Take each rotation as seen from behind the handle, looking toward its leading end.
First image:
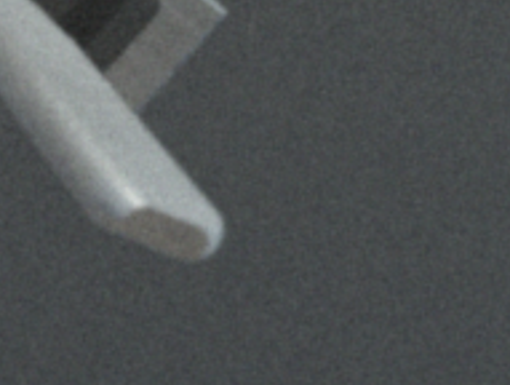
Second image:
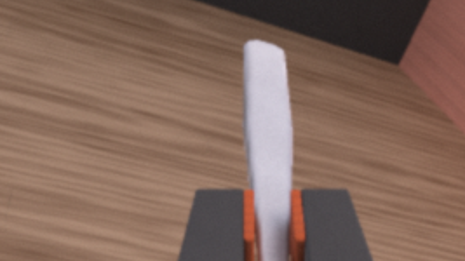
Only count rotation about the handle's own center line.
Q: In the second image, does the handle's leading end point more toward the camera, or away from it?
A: Away
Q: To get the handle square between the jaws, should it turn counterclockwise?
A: Yes
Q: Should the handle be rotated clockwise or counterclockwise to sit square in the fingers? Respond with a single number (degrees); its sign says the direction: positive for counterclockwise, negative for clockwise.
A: 16
